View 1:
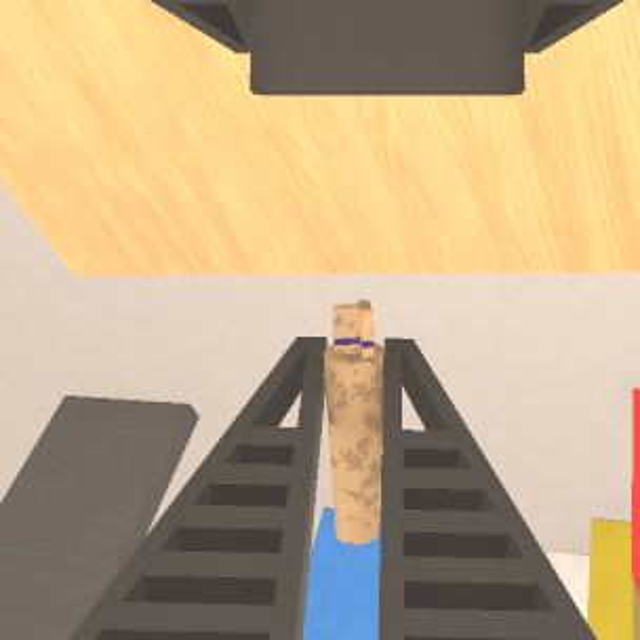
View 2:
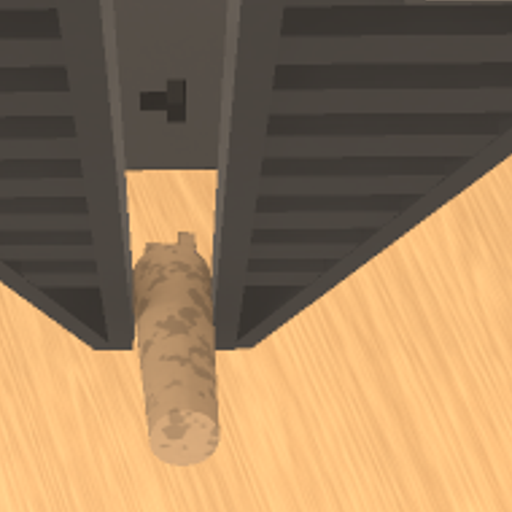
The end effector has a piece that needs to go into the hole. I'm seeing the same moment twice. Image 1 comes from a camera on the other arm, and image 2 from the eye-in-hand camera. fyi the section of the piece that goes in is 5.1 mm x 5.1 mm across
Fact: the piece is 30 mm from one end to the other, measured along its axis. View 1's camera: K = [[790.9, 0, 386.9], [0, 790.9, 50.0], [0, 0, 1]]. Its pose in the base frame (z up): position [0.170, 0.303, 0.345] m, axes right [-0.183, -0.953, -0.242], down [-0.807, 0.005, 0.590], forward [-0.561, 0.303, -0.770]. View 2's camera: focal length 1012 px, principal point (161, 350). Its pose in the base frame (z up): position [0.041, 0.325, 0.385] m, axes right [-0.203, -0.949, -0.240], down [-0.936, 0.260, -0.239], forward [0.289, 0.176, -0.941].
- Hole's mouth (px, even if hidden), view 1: (351, 90)
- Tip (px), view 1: (352, 305)
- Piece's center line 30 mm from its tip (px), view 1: (357, 527)
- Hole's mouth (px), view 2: (162, 101)
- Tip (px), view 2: (168, 250)
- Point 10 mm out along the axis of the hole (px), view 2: (164, 135)
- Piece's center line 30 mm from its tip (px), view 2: (184, 435)
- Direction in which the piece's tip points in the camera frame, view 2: [-0.04, -0.60, 0.80]
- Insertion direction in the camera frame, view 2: [-0.02, -0.60, 0.80]
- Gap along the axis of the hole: 29.6 mm
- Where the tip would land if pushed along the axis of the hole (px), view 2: (163, 133)
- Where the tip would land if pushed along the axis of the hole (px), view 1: (352, 89)
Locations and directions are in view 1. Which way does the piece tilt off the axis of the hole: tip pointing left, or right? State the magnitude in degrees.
Left, 1.3°
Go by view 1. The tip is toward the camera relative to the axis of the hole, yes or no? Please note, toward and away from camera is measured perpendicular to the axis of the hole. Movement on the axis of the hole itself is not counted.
No
